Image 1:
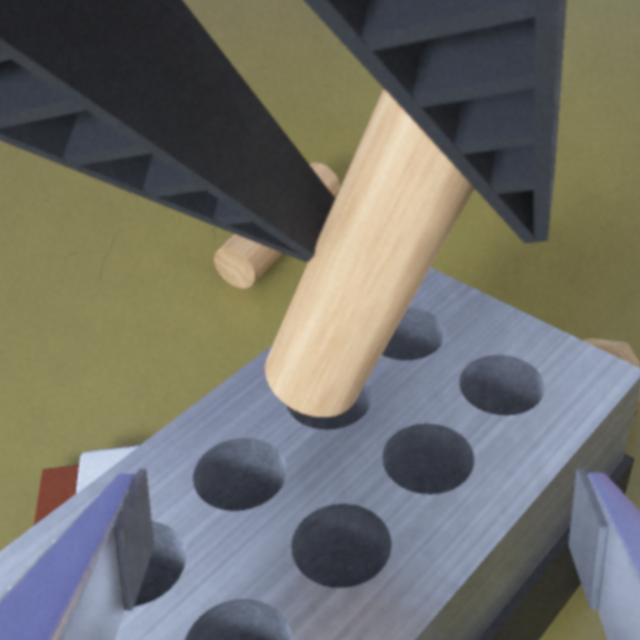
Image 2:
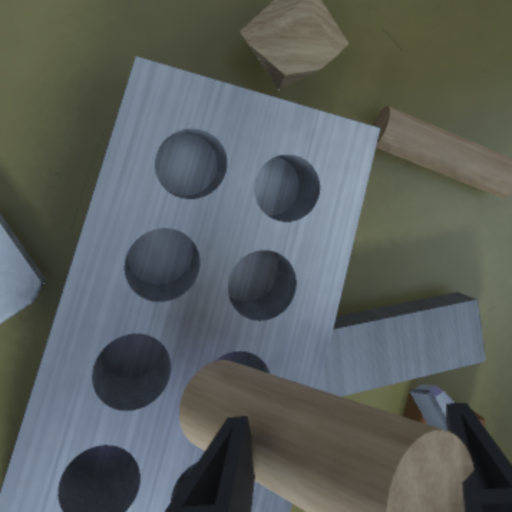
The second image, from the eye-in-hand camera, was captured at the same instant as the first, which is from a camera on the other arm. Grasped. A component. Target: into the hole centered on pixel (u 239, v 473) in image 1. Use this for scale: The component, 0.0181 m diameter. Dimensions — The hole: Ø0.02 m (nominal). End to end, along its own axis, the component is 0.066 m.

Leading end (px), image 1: (312, 376)
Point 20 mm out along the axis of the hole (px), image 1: (229, 408)
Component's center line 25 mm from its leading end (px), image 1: (358, 284)
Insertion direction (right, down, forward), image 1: [0.01, 0.75, 0.66]
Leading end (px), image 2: (217, 403)
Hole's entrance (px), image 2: (132, 371)
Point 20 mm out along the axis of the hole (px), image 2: (130, 398)
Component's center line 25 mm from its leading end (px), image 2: (277, 430)
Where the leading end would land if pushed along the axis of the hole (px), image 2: (203, 357)
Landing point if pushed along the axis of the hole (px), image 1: (321, 495)

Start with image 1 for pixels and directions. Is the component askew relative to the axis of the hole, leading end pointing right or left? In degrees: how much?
Left, 20°

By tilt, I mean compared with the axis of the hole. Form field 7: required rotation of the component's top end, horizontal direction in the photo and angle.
Left, 20°

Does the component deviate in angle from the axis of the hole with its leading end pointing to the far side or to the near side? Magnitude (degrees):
Far side, 8°

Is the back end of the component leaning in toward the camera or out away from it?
toward

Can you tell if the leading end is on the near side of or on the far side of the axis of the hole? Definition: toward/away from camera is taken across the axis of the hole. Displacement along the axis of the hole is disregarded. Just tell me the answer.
Near side

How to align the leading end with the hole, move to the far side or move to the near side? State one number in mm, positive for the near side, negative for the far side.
-9.0
